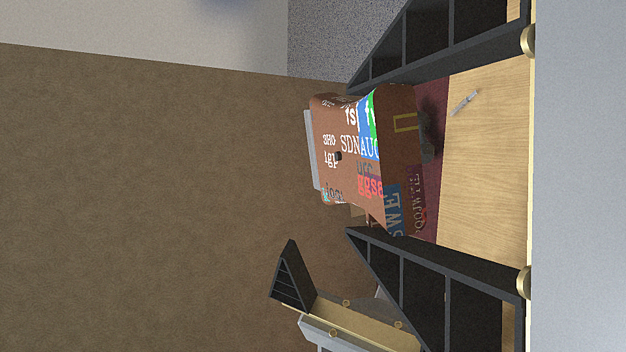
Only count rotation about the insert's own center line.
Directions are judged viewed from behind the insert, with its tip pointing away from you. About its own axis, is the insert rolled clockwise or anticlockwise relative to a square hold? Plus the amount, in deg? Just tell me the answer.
Anticlockwise, 10°

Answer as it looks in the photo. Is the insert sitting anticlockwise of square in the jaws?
Yes

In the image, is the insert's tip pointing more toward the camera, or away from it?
Away
